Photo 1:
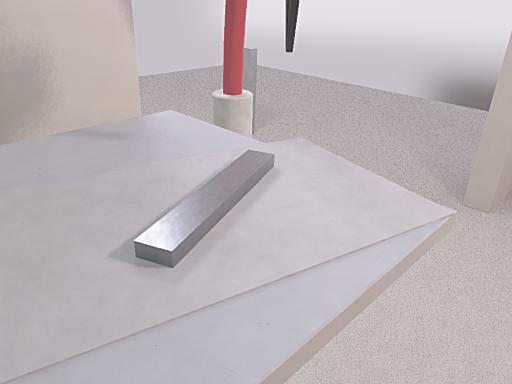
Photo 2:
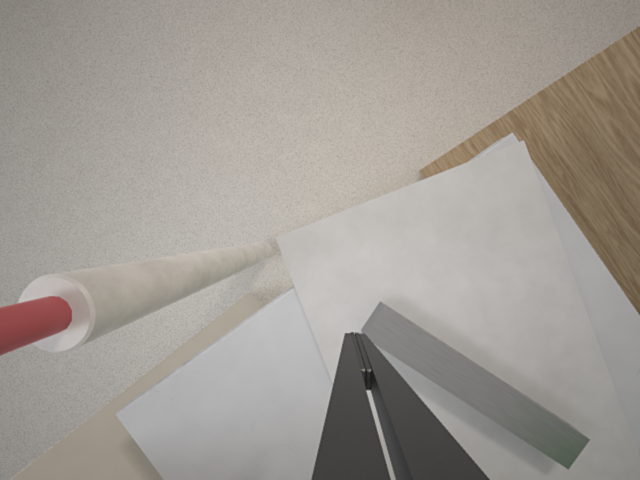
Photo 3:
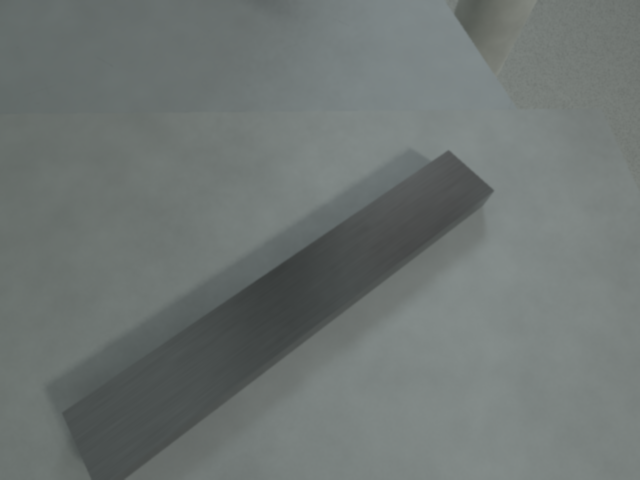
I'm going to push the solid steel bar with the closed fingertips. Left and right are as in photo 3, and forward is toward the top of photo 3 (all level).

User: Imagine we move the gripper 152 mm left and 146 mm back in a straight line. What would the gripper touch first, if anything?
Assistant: Nothing
